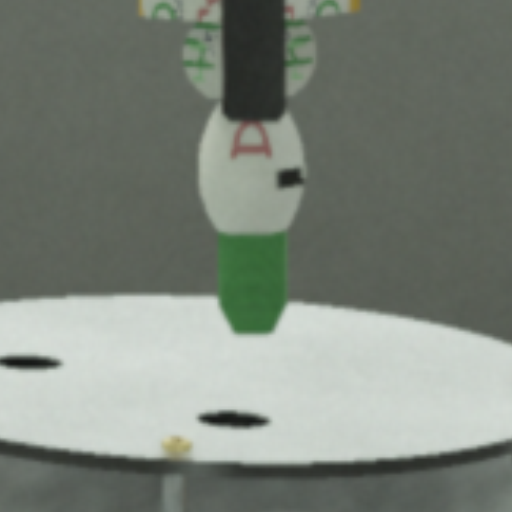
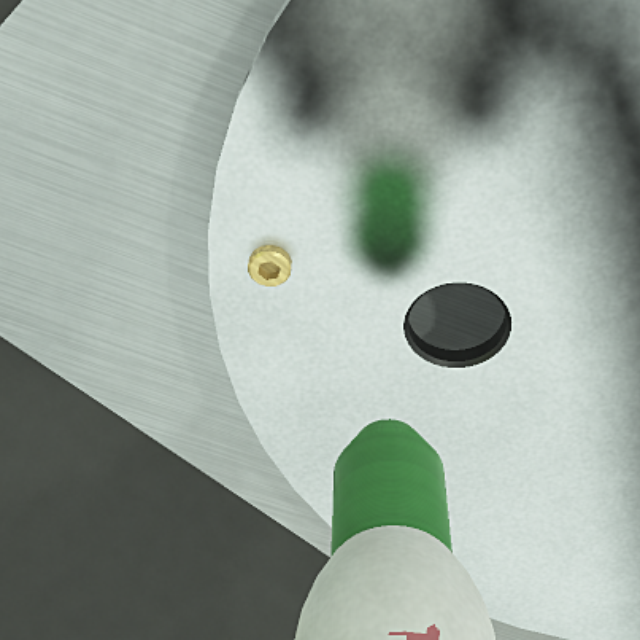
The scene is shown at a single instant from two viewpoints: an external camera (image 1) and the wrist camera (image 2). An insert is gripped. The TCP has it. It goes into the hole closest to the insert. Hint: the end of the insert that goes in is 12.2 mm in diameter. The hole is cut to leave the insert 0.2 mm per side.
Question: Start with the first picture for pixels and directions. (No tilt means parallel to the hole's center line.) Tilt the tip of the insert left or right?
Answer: Left
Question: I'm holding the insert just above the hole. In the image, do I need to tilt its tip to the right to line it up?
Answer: No
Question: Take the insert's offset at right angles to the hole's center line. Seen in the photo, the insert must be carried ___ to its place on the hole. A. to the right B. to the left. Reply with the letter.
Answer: B
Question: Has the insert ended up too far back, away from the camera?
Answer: No
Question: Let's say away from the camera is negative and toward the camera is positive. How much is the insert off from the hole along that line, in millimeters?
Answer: +8.9 mm
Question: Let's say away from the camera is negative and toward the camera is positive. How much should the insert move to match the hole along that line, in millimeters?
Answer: -8.9 mm
